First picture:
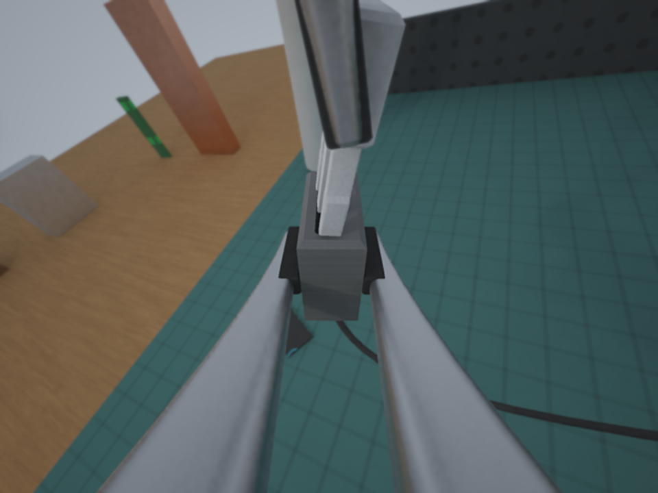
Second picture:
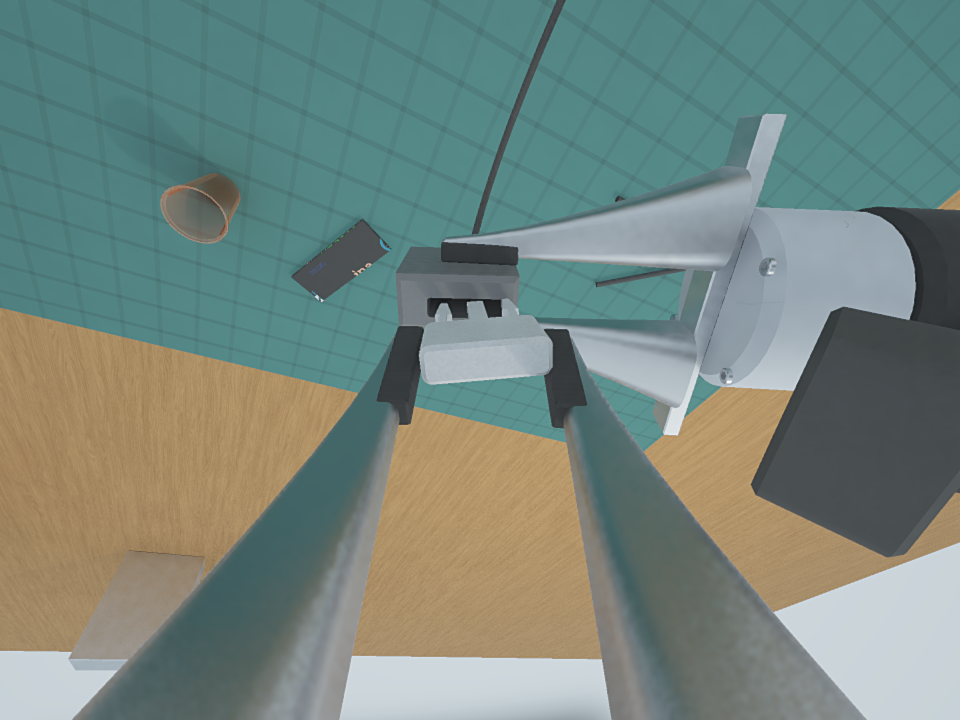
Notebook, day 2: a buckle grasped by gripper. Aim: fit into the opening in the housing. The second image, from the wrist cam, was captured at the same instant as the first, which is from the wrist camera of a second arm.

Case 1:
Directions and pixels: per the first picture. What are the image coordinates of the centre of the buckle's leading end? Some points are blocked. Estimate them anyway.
(327, 208)
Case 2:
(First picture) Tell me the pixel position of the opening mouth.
(327, 206)
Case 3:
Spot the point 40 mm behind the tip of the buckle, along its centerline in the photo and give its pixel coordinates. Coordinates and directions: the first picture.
(357, 27)
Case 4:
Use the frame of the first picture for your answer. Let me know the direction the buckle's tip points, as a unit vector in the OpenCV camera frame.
[-0.13, 0.68, 0.72]
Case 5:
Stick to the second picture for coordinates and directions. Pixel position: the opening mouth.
(466, 308)
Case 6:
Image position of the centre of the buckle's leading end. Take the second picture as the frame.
(475, 310)
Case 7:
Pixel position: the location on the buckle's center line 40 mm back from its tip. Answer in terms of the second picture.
(485, 355)
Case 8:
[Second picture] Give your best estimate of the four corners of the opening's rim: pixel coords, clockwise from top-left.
(426, 297), (506, 299), (504, 319), (427, 317)
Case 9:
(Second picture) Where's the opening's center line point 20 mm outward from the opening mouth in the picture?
(465, 336)
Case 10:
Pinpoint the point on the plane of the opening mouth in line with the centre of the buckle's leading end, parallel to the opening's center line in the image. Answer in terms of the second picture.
(475, 308)
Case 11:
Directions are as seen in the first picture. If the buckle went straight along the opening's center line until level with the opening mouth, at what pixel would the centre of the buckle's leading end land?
(327, 211)
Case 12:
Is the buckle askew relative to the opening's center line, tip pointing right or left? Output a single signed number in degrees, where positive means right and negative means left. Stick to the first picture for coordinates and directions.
-8
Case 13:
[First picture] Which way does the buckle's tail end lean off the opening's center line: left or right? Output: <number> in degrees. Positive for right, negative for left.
+8
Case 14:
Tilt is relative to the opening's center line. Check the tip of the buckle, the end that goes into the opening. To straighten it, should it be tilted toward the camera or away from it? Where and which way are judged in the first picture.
Toward the camera
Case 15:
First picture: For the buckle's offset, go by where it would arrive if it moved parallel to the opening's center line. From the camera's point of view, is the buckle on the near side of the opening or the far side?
The near side.
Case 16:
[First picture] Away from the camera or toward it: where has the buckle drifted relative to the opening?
Toward it
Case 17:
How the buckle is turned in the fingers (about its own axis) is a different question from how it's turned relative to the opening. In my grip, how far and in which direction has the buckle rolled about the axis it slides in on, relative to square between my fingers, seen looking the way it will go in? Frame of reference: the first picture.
4° counterclockwise
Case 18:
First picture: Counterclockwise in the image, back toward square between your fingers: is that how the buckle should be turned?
No
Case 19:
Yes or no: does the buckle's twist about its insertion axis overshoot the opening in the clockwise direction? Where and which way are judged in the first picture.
No
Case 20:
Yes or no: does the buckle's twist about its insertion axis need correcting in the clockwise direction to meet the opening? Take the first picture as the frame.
Yes
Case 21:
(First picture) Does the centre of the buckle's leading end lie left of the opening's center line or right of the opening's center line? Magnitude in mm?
Left, 0.1 mm
